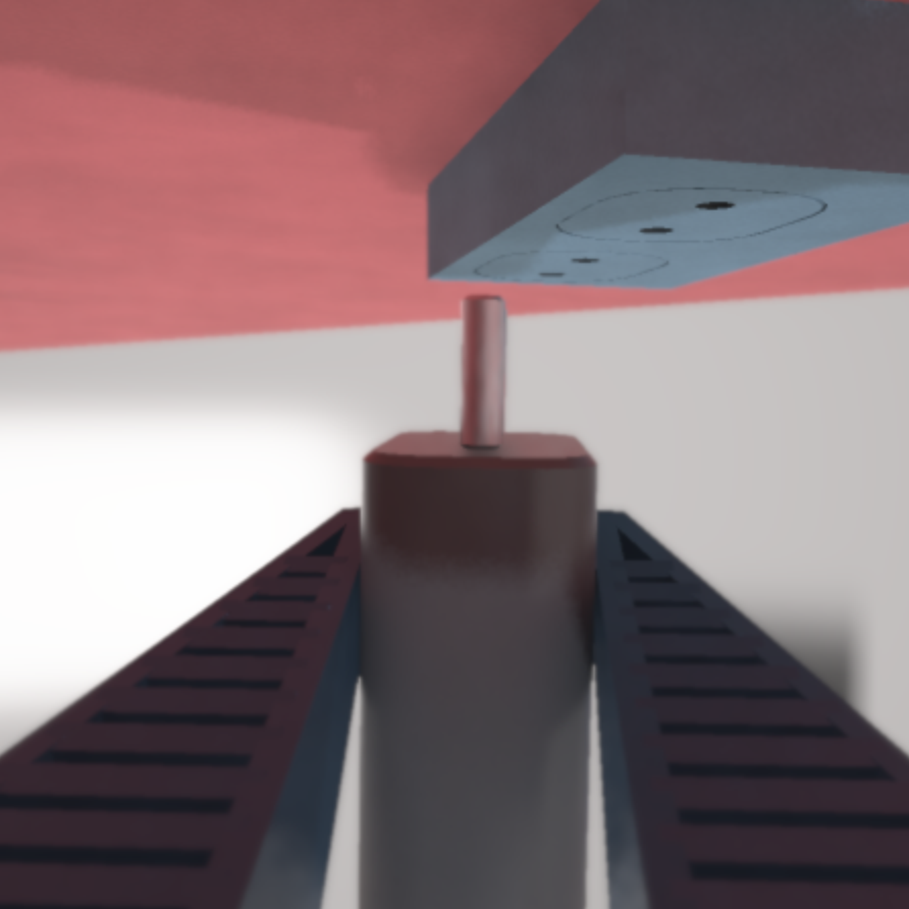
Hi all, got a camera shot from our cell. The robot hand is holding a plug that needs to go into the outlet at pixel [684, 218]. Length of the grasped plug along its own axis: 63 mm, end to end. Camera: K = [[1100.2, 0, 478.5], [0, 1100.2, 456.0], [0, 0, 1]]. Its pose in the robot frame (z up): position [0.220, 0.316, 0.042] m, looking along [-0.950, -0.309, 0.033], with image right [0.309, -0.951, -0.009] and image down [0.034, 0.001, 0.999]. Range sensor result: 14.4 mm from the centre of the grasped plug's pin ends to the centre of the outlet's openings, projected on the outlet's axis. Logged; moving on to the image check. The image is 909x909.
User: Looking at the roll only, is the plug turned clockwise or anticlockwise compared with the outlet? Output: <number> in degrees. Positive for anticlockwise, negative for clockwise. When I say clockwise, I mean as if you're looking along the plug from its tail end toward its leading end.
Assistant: 16
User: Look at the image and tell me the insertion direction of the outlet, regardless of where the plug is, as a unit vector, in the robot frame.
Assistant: [0.00, 0.00, -1.00]
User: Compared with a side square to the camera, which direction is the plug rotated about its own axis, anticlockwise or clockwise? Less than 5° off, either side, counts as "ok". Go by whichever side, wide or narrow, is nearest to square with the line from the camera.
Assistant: ok
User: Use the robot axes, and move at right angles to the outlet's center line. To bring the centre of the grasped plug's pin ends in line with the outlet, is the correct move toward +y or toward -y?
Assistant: -y
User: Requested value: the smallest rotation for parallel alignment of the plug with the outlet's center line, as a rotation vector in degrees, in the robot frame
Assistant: [0, 3, 0]
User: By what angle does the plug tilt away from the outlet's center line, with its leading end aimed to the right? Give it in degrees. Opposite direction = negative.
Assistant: 1
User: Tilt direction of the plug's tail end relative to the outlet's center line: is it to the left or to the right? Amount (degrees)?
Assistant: 1° left
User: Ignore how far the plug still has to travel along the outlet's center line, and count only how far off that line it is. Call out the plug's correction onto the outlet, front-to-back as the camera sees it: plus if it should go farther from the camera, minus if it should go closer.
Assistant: +31.2 mm
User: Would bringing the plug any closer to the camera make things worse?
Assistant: Yes
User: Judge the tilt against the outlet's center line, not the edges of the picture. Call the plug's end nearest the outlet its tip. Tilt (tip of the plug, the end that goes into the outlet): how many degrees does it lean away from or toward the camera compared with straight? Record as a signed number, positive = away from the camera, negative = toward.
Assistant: -3°
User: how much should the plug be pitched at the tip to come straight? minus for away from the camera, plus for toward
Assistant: -3°
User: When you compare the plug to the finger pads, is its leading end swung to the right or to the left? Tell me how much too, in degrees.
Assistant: 1° right
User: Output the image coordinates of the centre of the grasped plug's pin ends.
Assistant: [486, 301]
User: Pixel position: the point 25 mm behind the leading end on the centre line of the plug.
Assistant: [482, 527]
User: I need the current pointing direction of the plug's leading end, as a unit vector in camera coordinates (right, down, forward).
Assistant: [0.02, -1.00, -0.08]
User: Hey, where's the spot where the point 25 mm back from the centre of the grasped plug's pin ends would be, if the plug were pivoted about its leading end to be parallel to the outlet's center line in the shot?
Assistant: [484, 528]
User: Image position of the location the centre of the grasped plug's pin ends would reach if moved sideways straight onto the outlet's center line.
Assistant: [682, 325]
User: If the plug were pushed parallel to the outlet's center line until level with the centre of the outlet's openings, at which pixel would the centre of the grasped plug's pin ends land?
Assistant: [487, 168]
